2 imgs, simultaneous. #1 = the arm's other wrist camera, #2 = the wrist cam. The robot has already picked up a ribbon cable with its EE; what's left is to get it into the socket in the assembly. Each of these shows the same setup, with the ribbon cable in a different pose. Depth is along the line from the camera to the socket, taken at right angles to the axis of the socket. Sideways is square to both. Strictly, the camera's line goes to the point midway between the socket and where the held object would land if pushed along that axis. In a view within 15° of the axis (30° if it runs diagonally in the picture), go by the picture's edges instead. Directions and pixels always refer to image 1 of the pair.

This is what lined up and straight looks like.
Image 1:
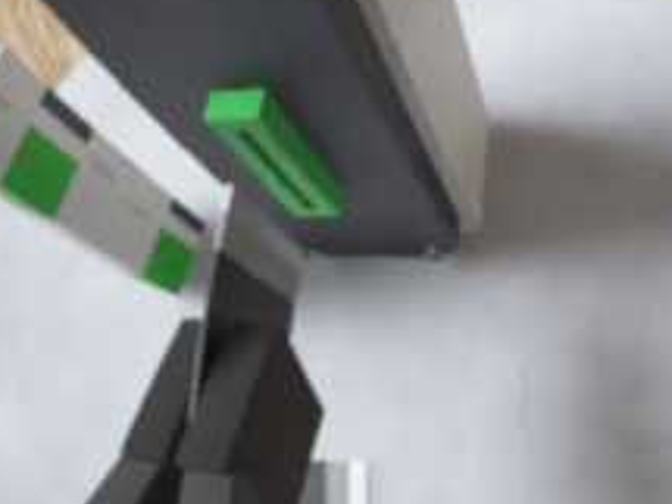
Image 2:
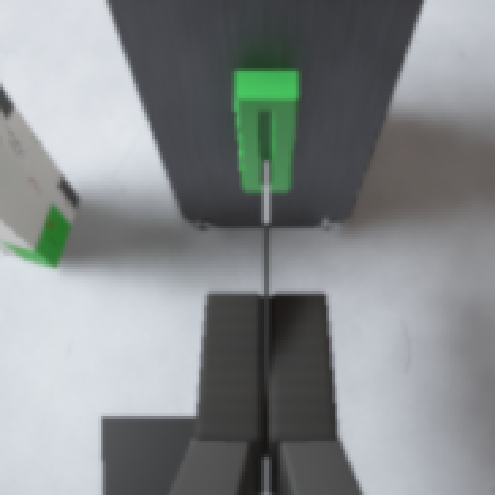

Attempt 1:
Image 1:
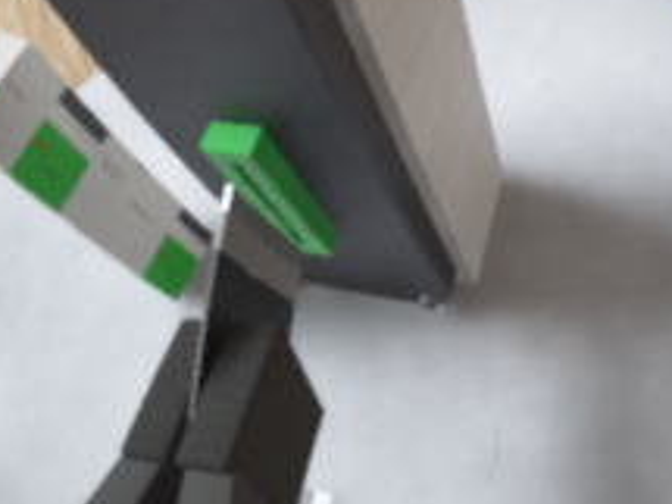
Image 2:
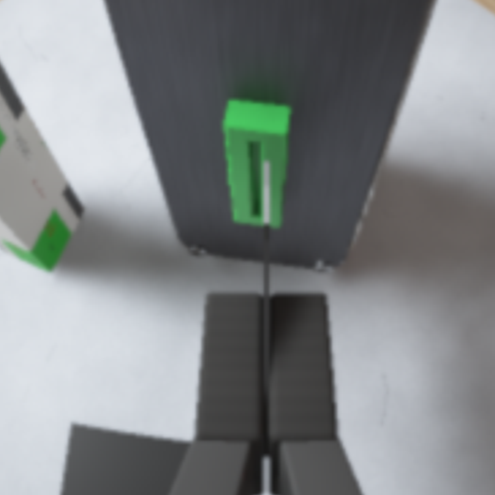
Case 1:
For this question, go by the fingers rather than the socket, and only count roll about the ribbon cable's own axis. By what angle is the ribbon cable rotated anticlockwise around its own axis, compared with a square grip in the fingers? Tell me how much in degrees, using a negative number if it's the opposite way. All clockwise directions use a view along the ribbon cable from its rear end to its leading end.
0
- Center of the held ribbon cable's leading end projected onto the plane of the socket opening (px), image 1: [276, 202]

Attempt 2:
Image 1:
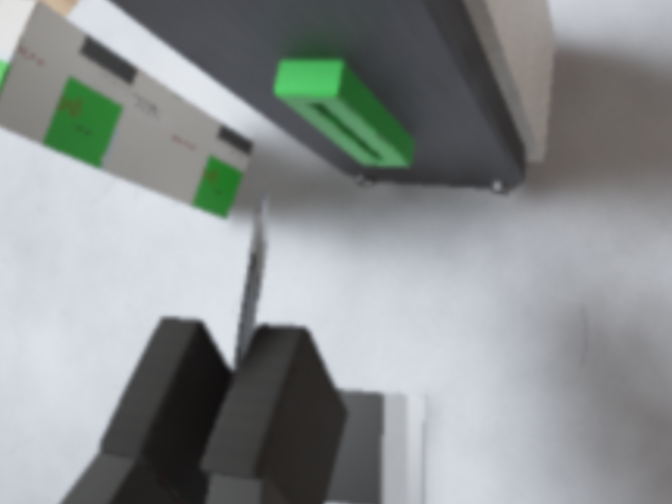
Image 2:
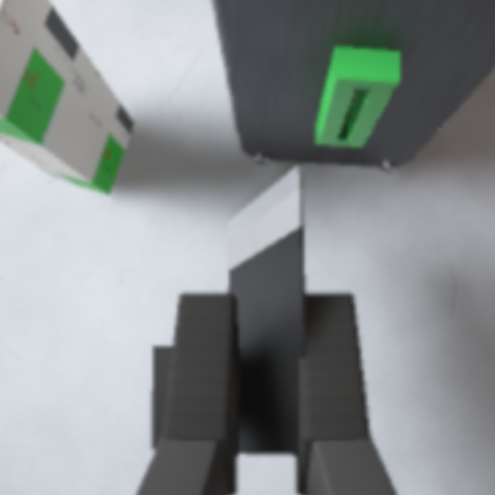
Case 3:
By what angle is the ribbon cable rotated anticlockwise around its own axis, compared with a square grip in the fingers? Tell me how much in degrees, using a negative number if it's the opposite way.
-26
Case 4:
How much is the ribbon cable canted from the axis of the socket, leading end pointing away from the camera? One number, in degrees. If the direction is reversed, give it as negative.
+12
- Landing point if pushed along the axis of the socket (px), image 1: [278, 137]
